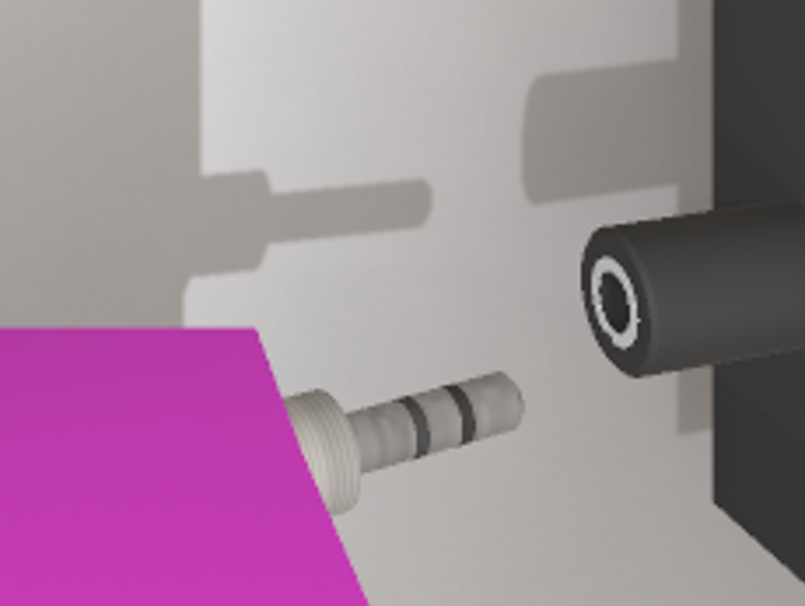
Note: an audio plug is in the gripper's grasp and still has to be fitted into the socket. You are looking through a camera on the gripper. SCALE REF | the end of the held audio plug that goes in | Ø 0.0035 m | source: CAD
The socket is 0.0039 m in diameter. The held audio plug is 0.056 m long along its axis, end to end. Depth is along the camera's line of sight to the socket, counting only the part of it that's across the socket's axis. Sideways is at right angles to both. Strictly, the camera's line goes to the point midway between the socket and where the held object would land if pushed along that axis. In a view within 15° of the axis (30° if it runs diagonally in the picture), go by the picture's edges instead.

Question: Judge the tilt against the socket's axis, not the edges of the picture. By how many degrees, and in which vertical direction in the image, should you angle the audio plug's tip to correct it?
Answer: 4° down
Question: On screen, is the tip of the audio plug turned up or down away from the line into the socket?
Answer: up
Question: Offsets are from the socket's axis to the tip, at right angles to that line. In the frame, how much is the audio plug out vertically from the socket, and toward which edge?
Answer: 5 mm, toward the bottom edge
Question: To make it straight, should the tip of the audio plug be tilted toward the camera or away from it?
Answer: The tip should be tilted 7° toward the camera.
